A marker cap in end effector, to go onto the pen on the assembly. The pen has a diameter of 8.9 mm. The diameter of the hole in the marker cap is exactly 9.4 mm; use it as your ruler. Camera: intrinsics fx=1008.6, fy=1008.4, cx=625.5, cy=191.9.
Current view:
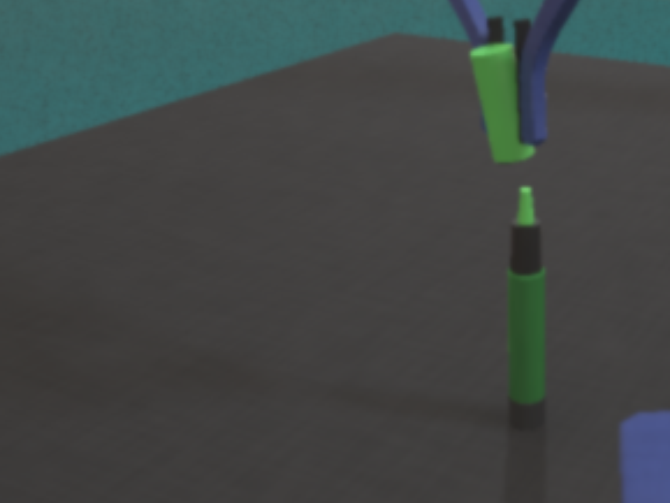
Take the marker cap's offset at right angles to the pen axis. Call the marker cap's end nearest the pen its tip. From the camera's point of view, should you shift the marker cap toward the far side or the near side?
The near side
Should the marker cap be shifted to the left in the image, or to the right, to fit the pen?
It should be shifted to the right.
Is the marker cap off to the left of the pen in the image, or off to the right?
It's off to the left.
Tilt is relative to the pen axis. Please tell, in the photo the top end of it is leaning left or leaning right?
left
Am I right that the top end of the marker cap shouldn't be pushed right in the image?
No
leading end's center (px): (514, 156)
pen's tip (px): (525, 189)
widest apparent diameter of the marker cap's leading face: 41 px
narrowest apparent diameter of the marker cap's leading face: 13 px
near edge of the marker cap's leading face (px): (514, 162)
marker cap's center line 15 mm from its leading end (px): (502, 103)
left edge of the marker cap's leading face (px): (493, 159)
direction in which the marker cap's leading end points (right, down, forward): [0.16, 0.92, 0.36]
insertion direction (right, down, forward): [-0.03, 0.93, 0.35]
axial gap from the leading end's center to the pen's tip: 9 mm
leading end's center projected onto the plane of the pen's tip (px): (514, 185)
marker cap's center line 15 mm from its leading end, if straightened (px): (513, 102)
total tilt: 11 degrees
